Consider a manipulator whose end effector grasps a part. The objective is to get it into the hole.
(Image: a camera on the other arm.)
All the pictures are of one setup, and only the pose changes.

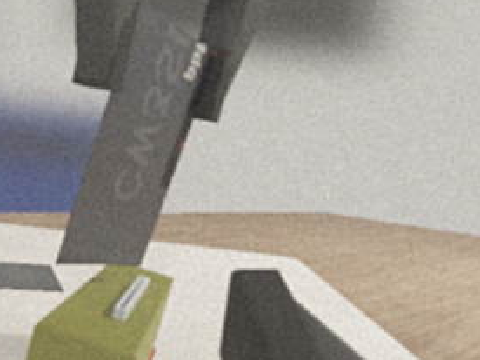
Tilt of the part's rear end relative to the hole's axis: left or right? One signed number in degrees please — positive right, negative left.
3
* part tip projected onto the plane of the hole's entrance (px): (97, 280)

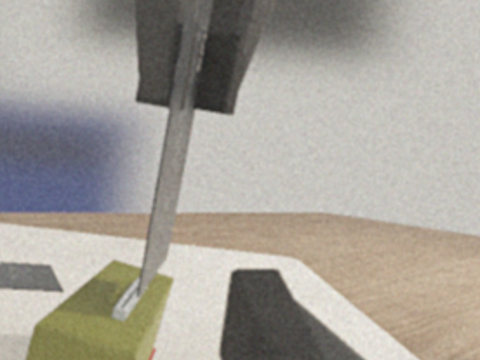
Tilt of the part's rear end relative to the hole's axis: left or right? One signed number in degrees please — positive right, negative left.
-6
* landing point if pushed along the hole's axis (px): (147, 295)

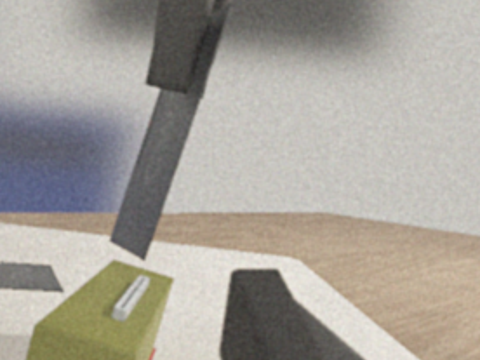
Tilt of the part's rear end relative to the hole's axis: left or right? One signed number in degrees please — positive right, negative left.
3
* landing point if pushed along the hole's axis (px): (115, 284)

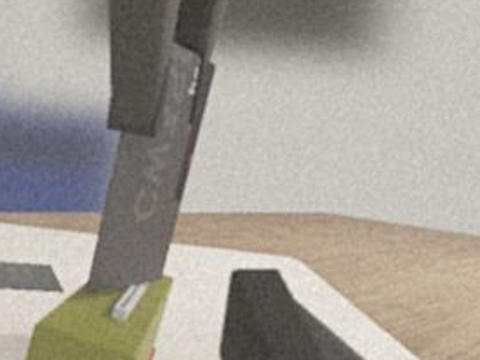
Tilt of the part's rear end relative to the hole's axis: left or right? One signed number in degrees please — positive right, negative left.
-2
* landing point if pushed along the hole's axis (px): (126, 288)

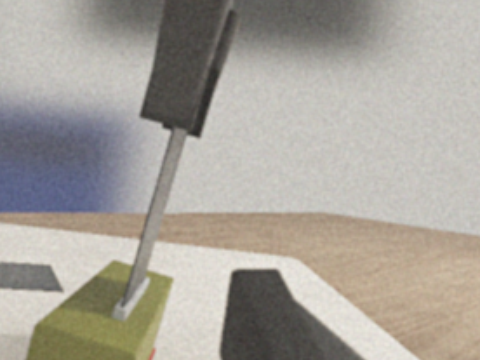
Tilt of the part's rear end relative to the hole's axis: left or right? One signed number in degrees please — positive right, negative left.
0
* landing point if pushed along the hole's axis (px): (134, 291)

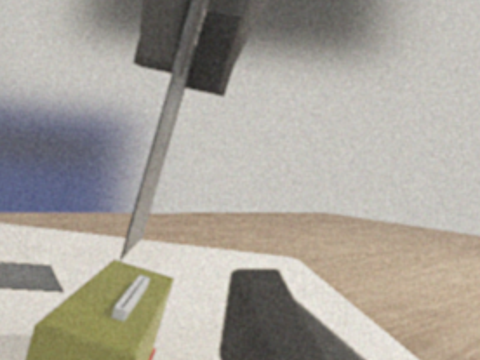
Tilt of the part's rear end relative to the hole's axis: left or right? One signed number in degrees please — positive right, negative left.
0
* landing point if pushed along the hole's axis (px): (120, 290)

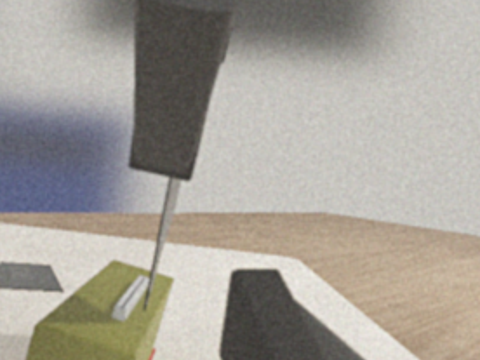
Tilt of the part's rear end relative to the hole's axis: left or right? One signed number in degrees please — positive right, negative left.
-4
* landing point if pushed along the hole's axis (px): (147, 299)
